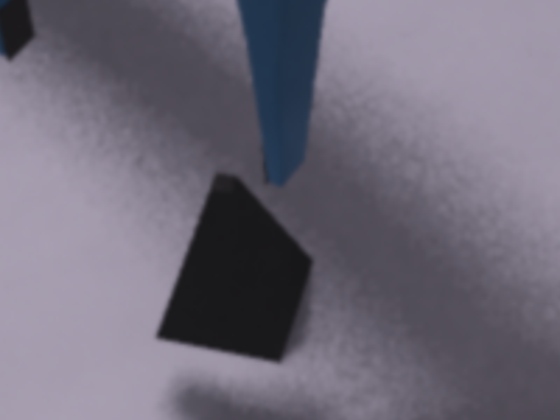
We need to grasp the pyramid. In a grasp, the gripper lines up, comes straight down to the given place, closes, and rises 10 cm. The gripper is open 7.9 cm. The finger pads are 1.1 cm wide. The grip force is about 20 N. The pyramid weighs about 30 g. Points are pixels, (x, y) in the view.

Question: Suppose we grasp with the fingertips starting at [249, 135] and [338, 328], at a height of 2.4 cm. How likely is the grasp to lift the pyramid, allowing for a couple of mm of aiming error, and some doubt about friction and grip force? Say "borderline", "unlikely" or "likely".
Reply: unlikely
